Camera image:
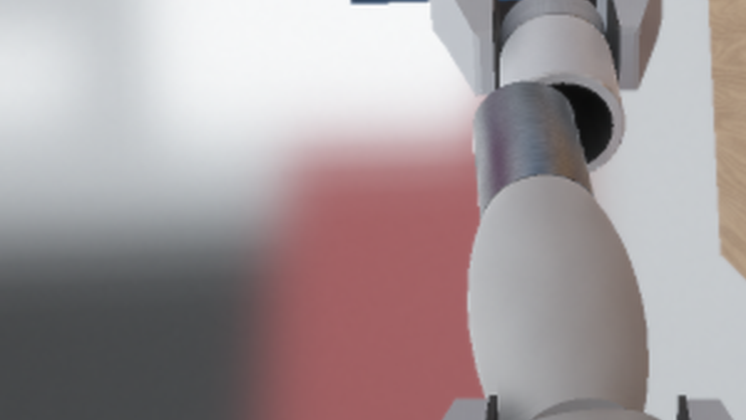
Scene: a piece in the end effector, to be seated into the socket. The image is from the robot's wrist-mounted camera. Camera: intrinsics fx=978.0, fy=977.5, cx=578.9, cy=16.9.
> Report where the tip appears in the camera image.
(523, 121)
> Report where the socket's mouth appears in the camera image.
(562, 127)
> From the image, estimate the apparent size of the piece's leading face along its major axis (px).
97 px
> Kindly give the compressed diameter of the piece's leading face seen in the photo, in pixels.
79 px
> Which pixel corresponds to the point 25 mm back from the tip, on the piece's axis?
(541, 227)
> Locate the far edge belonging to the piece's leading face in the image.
(526, 160)
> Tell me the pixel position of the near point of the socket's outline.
(559, 82)
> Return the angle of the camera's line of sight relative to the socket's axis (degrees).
31°
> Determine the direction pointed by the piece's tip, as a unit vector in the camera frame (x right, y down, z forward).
[-0.15, -0.48, 0.86]
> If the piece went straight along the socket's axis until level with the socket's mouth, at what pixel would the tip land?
(522, 118)
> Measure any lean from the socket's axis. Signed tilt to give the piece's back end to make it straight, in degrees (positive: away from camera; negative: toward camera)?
-5°
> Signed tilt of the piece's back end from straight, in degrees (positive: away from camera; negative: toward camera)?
+5°
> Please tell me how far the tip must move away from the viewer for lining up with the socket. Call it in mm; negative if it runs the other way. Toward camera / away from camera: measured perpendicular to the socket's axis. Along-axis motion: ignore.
2.3
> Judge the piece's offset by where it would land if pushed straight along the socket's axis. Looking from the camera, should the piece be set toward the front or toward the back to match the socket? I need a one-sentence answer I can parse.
It should be set toward the back.
